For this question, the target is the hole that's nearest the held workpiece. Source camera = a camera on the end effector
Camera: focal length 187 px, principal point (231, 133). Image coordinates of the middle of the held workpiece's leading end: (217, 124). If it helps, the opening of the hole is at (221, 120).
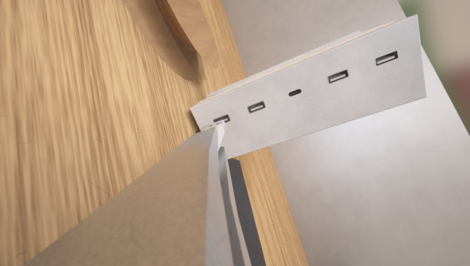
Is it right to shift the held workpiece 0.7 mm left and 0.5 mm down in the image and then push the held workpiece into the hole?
Not yet. That move goes the wrong way. Tilt the held workpiece's back end 2.1 degrees left and 4.9 degrees up in the image, pivoting on its tip. Move the held workpiece 0.7 mm right and 0.5 mm down in the image. Then guide it straight in.
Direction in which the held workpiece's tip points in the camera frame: [0.11, -0.42, 0.90]
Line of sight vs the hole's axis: 19.4 degrees
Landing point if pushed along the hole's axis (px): (220, 119)
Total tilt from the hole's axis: 5.3 degrees
